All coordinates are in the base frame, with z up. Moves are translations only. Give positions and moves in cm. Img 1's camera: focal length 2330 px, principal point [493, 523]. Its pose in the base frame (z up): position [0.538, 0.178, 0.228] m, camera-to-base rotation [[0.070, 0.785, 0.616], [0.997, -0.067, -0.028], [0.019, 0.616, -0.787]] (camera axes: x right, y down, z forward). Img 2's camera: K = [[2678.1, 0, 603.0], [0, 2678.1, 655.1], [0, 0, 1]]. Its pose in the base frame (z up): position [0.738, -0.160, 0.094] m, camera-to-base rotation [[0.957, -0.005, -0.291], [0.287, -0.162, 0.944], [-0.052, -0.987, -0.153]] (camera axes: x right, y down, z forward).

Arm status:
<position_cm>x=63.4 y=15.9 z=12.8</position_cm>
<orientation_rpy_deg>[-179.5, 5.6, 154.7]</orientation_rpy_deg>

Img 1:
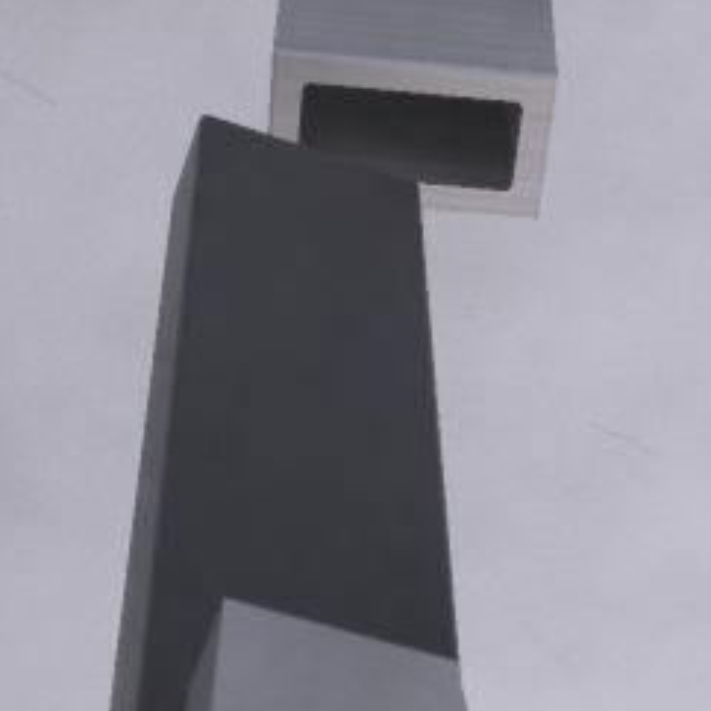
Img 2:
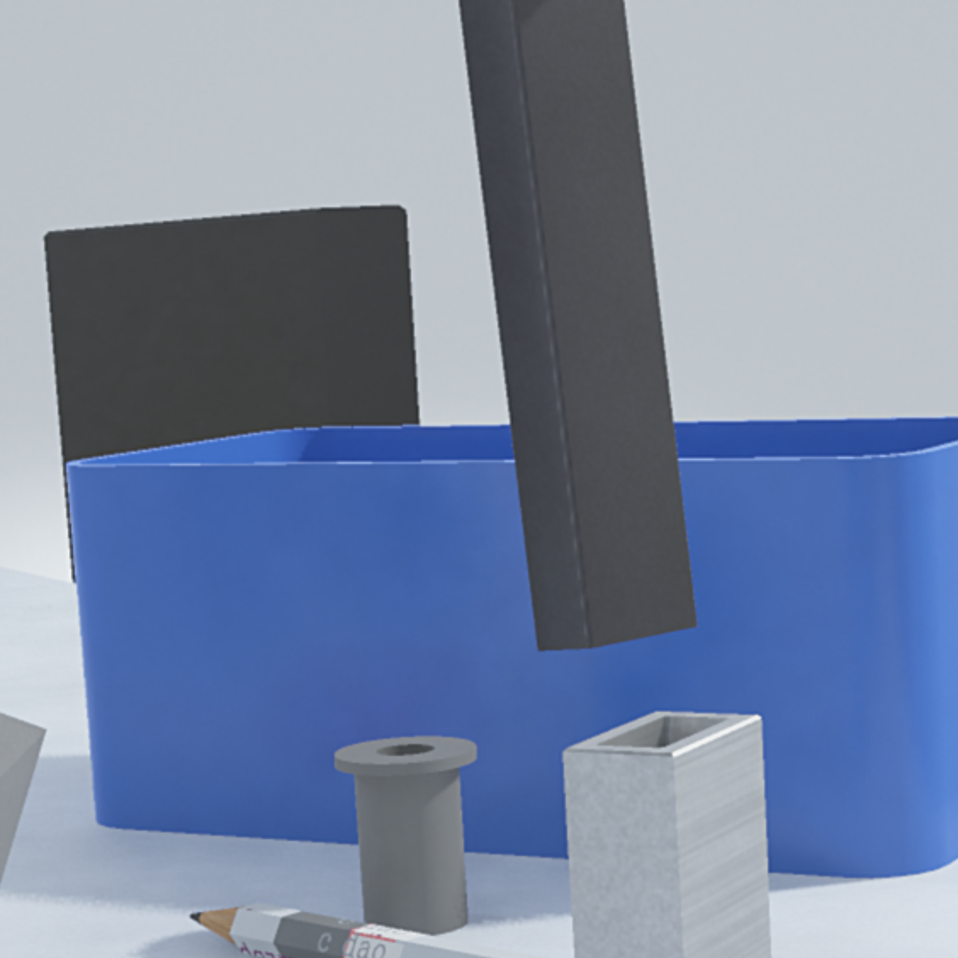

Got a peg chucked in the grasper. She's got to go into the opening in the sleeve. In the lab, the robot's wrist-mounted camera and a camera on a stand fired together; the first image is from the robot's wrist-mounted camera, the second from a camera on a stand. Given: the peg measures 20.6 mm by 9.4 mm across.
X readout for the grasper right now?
63.4
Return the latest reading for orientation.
[-179.5, 5.6, 154.7]
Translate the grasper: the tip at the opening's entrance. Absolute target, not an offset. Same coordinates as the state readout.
x=63.7 y=16.9 z=11.4
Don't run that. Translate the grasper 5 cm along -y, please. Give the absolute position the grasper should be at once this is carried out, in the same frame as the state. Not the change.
x=63.4 y=10.9 z=12.8
